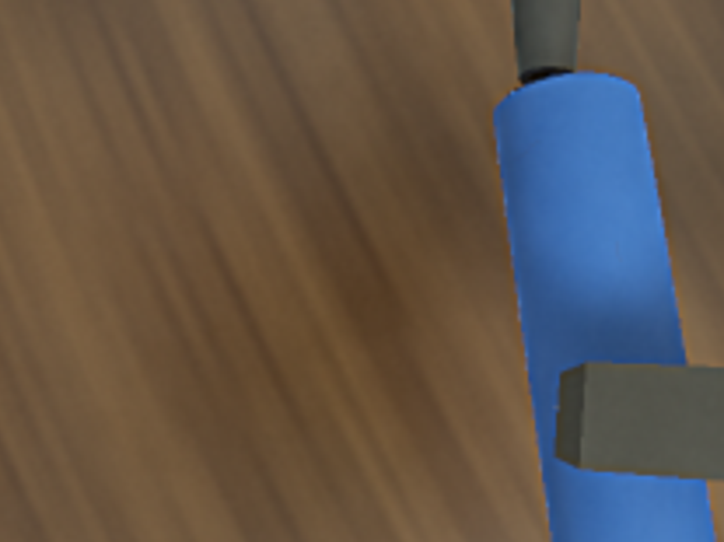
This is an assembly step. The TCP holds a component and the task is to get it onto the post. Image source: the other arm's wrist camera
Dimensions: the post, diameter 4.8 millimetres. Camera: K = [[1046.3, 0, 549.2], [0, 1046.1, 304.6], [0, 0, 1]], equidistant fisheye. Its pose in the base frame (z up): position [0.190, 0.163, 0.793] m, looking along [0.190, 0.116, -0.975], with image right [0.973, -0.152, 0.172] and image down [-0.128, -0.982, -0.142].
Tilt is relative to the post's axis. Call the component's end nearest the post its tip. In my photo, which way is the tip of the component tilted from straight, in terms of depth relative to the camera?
Away from the camera

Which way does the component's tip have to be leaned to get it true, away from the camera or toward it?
Toward

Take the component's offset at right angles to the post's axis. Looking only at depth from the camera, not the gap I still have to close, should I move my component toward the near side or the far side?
Toward the far side.

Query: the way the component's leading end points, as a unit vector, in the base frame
[0.03, 0.99, -0.11]

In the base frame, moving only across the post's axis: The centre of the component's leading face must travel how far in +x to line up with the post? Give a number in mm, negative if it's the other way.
-0.9

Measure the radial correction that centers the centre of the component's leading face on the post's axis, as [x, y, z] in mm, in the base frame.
[-0.9, 0.1, -1.5]

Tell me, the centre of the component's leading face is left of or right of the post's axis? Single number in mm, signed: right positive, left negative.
1.1

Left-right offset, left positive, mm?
-1.1 mm

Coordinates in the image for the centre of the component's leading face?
(565, 103)

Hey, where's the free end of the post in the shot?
(547, 78)

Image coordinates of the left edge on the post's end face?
(518, 78)

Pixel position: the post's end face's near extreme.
(546, 66)

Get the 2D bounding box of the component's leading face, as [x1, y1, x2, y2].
[492, 70, 638, 133]

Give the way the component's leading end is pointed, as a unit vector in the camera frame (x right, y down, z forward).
[-0.14, -0.96, 0.23]

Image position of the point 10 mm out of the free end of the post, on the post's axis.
(550, 226)

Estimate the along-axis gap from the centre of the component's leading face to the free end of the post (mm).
2.3 mm

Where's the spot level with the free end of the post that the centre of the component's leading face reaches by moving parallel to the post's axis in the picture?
(564, 69)
